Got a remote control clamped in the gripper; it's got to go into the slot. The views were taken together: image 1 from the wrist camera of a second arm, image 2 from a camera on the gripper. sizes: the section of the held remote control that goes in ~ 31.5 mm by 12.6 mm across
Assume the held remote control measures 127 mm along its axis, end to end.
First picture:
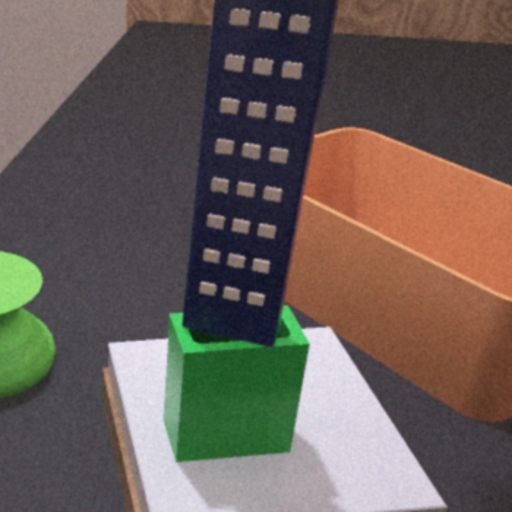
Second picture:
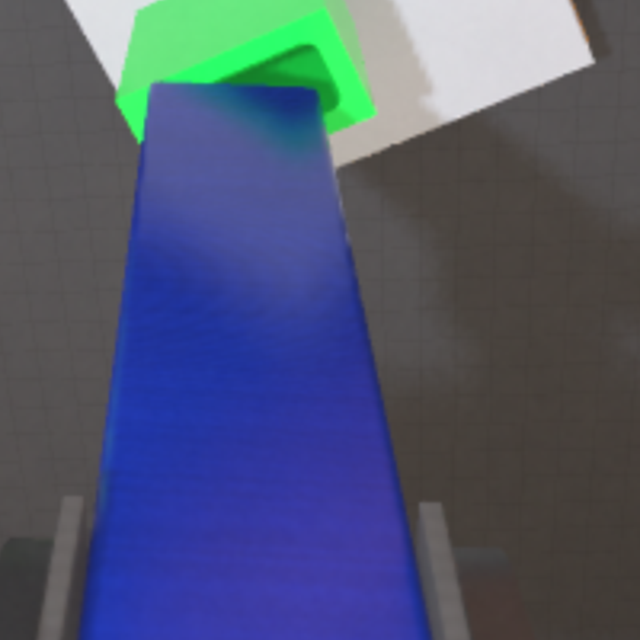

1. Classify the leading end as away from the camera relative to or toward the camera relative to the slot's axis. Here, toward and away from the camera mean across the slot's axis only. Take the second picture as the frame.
away
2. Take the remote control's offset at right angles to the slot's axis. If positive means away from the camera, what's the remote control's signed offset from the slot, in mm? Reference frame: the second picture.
+1.3 mm
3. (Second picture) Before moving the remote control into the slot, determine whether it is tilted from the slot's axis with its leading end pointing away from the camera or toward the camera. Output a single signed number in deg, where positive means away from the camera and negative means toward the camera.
+1
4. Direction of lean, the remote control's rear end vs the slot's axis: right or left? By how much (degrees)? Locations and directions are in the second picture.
1° right
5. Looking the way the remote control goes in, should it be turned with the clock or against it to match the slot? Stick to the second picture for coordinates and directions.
Against it
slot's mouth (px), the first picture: (237, 328)
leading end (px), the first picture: (230, 327)
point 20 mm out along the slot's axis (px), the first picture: (244, 277)
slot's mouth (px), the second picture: (245, 107)
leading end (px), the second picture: (232, 115)
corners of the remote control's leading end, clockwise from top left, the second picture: (148, 80), (320, 87), (315, 149), (146, 141)
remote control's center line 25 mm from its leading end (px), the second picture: (234, 178)
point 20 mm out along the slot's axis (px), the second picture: (246, 157)
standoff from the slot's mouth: 0.5 mm
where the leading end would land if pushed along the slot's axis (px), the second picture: (232, 113)
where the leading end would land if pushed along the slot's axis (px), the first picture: (230, 329)
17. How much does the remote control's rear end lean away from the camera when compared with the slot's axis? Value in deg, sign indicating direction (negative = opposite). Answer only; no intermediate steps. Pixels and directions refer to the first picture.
+1
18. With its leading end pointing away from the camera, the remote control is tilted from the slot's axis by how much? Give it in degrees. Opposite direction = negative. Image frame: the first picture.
-1
